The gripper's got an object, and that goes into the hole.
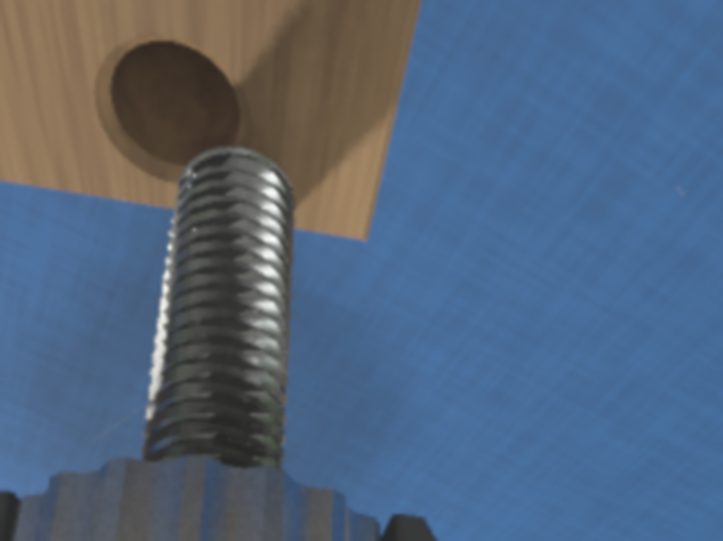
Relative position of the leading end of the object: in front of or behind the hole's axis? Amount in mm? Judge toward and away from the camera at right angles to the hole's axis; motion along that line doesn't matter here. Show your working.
Tip at (236, 194), hole at (173, 116)
Gap along the axis ≈ 1.8 mm
Pushed straight in, it lands at (238, 187)
Its miss has a component of 44.7 px away from the viewer
Scale that way ≈ 5.38 px/mm
Offset = 44.7 / 5.38 = 8.3 mm
Final answer: behind, 8.3 mm
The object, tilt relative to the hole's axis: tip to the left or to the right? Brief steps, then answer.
Tip at (236, 194)
50 mm back along its center line: (214, 451)
If it were straight, that would be at (185, 444)
The difference has a component of 30.1 px to the right
At about 7.28 px/mm, that's 30.1 / 7.28 = 4.1 mm
Its tail end leans asin(4.1 / 50) = 5° that way, so its tip points to the left
Final answer: left
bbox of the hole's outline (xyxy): [107, 49, 238, 174]
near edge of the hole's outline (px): (185, 54)
